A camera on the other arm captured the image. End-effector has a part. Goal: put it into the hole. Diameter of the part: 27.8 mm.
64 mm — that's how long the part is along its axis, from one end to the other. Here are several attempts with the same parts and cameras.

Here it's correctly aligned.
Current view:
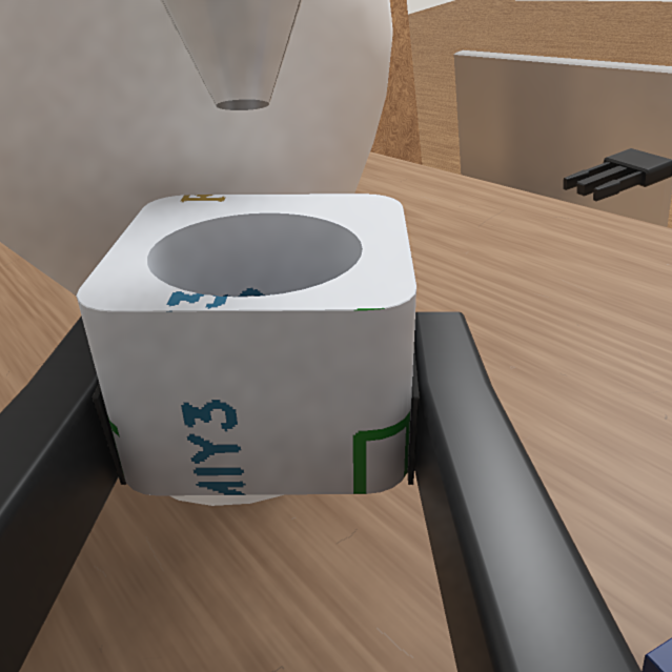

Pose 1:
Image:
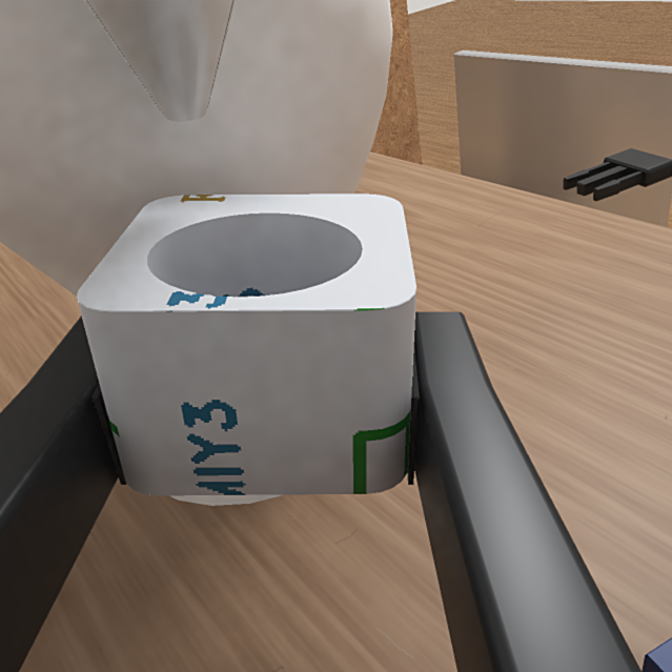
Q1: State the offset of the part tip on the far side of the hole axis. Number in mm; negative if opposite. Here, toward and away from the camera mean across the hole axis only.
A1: +21.2
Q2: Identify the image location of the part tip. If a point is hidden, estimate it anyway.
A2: (185, 112)

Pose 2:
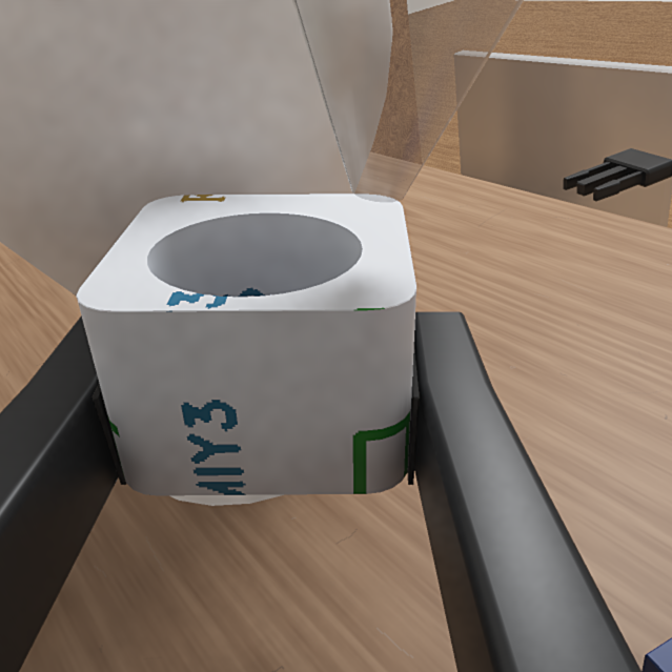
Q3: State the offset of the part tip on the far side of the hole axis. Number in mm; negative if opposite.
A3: -6.7
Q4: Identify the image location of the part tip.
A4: (378, 192)

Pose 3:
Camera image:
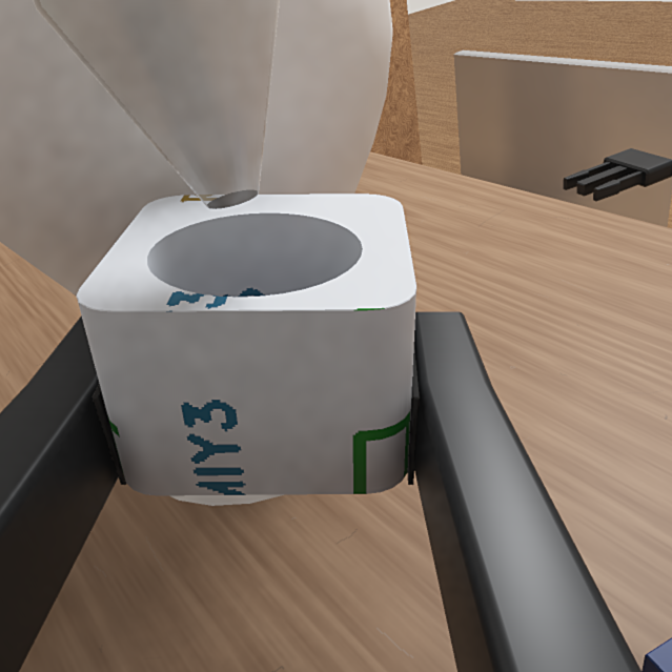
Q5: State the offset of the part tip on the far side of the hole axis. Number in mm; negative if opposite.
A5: -6.3
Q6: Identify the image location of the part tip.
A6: (232, 199)

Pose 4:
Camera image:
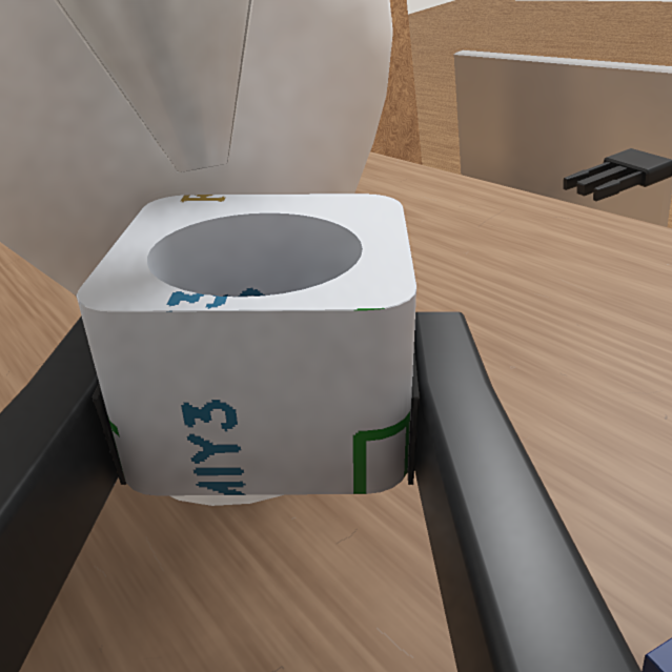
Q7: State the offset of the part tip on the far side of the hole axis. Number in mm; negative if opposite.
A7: +2.3
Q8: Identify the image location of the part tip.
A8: (203, 168)

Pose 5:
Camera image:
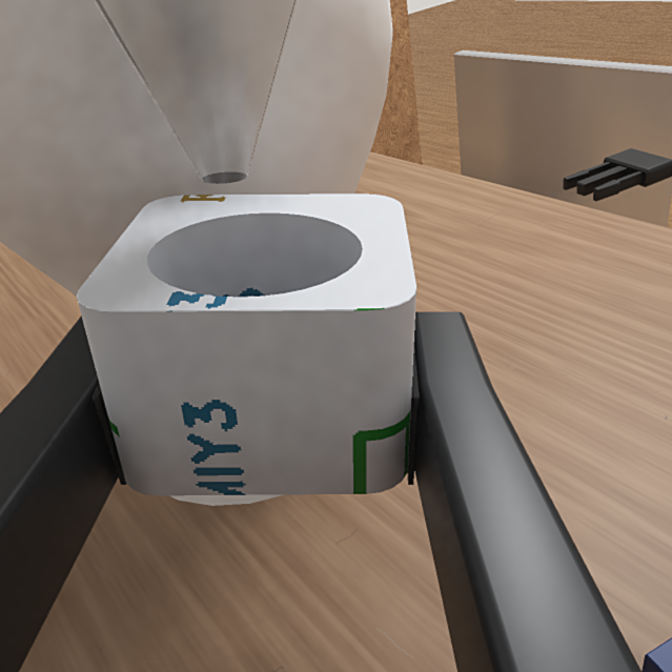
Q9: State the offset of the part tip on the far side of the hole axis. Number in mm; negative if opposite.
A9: +10.9
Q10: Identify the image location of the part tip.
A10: (224, 177)

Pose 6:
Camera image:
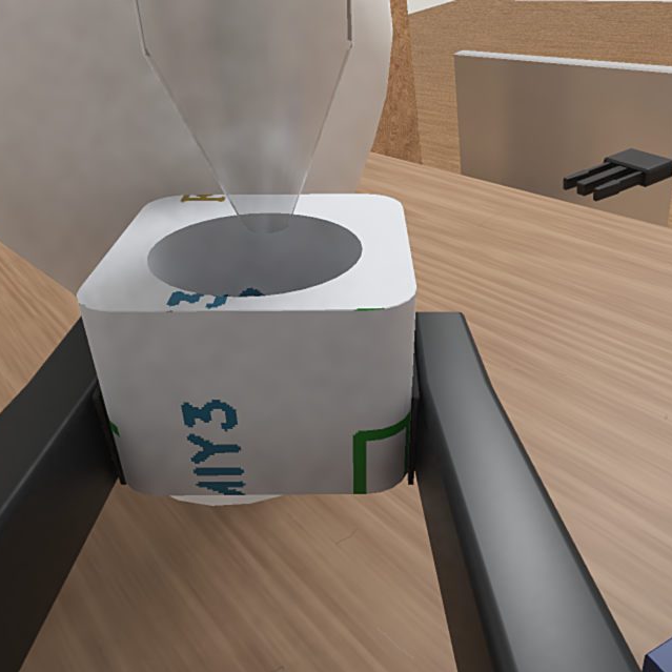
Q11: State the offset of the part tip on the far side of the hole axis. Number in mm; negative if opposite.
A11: +7.1
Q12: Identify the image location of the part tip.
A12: (266, 224)

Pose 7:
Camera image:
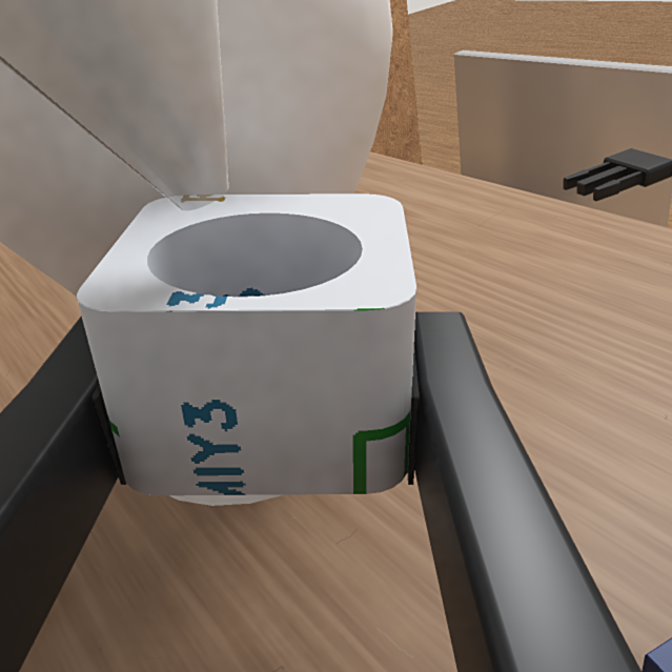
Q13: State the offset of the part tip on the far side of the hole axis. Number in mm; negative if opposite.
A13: -3.9
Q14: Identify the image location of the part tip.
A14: (204, 197)
